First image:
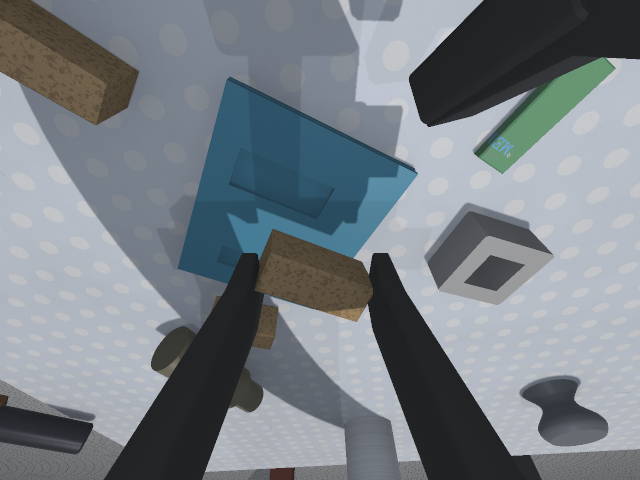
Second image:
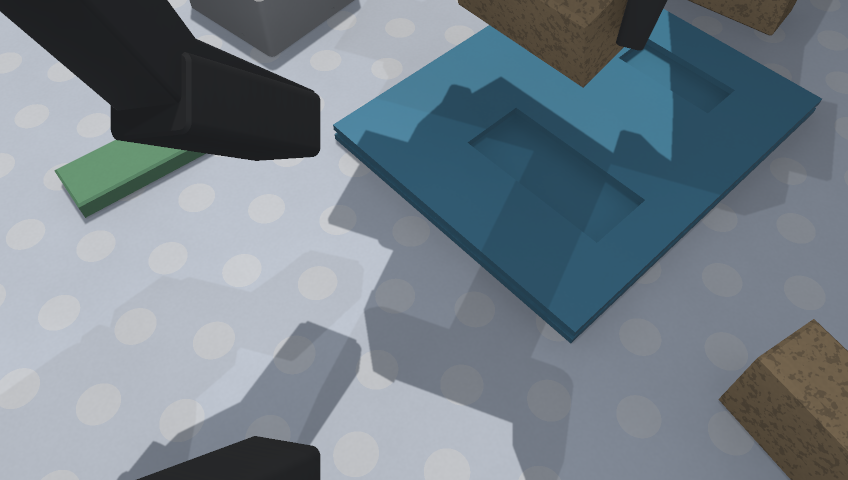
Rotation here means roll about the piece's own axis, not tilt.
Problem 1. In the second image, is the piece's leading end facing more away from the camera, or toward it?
Away
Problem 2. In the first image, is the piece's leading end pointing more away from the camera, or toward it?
Away
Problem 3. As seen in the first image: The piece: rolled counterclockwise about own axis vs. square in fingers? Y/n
No
